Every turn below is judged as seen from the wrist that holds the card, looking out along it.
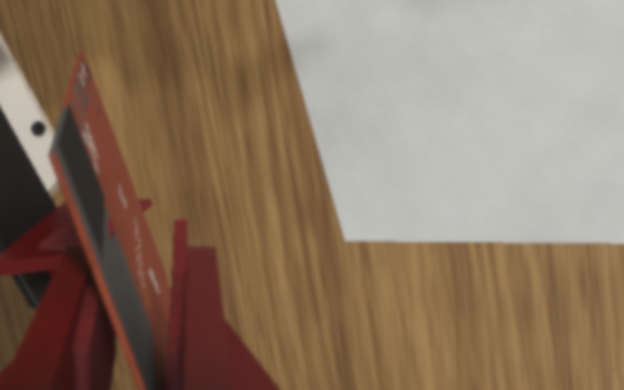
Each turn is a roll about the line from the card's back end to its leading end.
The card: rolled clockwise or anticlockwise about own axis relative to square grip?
Anticlockwise
